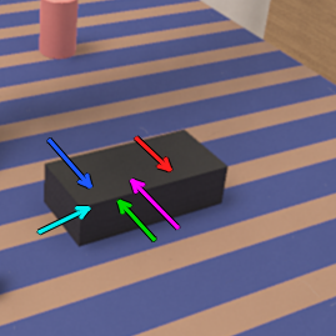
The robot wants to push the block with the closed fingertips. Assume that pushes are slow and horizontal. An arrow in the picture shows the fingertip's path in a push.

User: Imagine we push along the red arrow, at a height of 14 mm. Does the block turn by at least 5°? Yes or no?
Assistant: Yes
